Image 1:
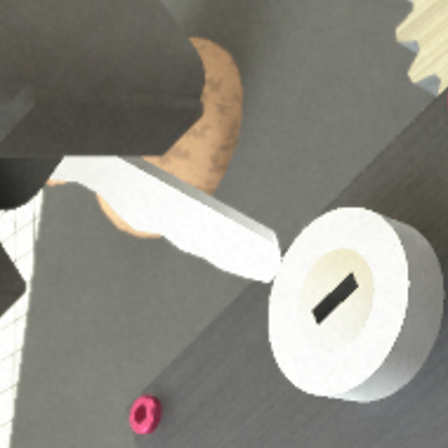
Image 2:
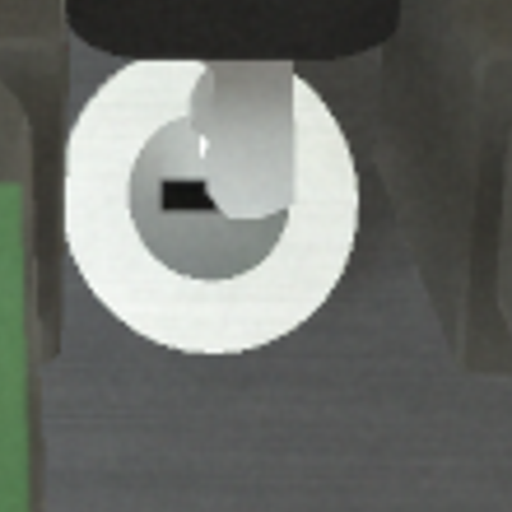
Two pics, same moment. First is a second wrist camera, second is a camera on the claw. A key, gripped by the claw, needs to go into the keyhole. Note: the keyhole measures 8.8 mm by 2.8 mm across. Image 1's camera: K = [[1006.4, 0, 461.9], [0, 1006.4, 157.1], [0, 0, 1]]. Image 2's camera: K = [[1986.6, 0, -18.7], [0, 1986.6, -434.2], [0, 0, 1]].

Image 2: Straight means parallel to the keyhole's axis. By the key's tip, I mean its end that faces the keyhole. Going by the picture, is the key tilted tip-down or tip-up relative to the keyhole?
tip-down
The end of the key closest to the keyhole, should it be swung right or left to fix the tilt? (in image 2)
It should be swung left.
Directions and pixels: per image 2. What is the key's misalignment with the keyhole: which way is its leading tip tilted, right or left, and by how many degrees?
Right, 5 degrees
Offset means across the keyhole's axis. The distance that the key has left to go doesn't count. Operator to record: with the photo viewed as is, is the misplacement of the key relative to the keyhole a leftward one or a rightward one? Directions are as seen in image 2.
Rightward
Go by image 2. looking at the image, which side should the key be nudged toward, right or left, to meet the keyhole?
left
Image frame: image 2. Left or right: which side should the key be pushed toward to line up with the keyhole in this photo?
left
